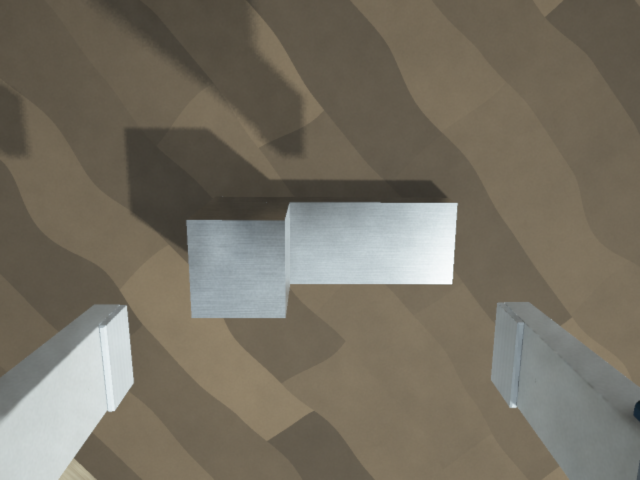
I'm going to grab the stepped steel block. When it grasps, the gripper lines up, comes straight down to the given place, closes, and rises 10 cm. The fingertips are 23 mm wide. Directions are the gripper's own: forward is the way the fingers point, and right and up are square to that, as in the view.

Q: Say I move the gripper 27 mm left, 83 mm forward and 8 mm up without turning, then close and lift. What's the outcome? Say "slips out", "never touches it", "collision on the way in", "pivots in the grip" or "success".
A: success

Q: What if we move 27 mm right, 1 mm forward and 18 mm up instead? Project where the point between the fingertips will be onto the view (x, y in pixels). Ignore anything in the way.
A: (412, 278)
